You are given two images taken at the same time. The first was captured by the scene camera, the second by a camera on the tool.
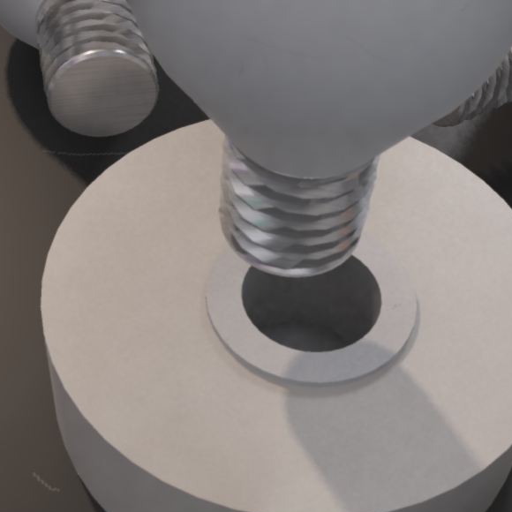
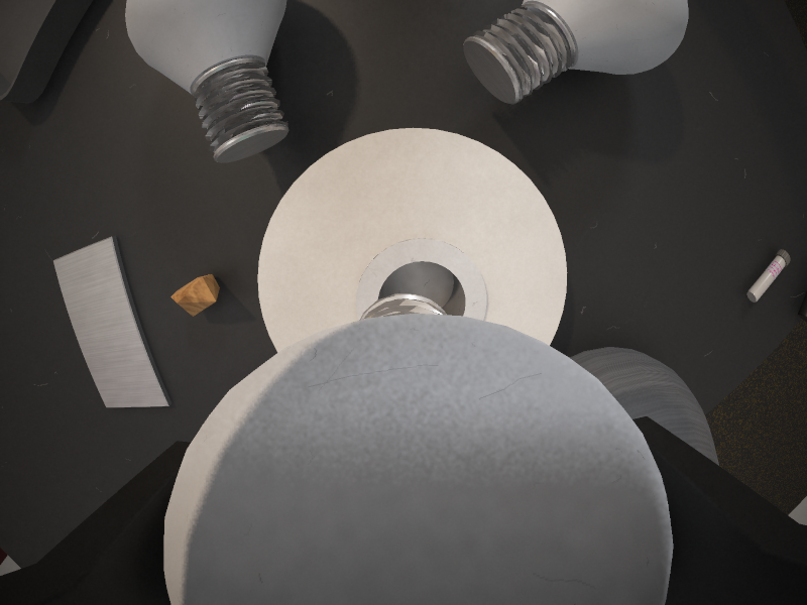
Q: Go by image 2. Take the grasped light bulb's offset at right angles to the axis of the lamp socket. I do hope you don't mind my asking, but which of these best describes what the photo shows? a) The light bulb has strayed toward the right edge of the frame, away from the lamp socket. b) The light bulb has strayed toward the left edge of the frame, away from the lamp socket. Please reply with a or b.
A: b

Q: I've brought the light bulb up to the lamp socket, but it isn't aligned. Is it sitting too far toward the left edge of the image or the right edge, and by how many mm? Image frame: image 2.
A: The left edge, 6 mm

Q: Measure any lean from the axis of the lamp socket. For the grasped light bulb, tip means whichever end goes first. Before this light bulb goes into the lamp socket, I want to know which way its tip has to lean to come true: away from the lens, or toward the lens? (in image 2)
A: Away from the lens

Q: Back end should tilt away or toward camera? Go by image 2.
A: toward

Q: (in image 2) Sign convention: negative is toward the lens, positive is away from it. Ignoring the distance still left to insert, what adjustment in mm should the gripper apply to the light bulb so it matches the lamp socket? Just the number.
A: -2
